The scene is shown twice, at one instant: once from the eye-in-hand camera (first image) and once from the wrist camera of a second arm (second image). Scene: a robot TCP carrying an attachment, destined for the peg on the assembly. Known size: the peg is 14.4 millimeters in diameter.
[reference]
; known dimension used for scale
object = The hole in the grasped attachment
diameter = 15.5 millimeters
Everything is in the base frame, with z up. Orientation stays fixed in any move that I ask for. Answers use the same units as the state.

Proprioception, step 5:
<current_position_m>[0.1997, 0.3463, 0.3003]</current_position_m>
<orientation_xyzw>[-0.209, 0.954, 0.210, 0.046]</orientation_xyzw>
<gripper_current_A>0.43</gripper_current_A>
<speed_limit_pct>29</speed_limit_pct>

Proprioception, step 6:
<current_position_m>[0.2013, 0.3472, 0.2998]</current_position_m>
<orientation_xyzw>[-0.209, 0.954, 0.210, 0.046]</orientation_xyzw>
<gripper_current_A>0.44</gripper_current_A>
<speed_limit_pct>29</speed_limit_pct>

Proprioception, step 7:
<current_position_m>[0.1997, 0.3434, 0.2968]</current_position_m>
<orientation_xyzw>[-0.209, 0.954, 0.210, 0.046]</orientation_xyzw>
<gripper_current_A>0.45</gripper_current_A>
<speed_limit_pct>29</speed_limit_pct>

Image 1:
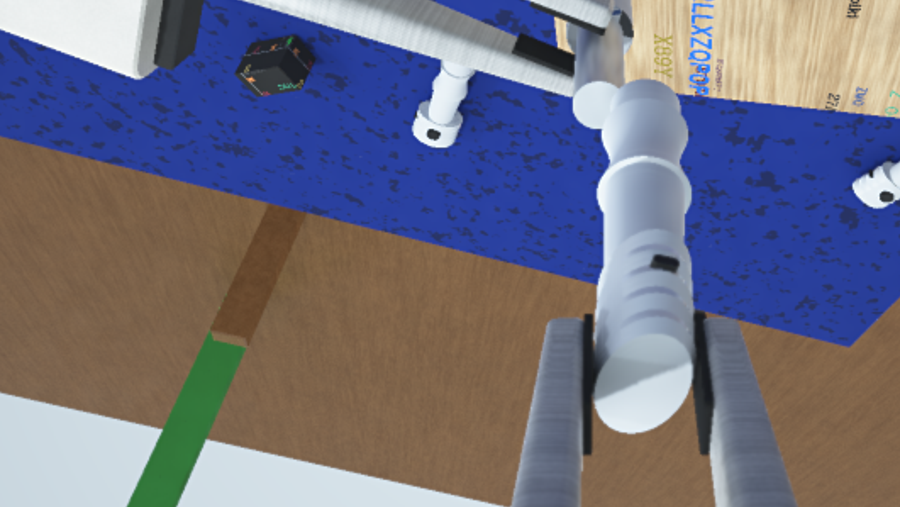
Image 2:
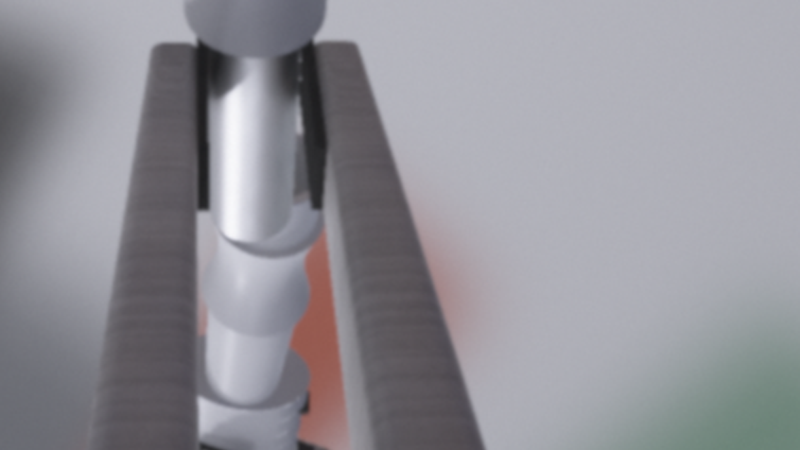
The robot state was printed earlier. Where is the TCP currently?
[0.1997, 0.3434, 0.2968]
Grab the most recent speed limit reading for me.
29%
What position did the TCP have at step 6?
[0.2013, 0.3472, 0.2998]
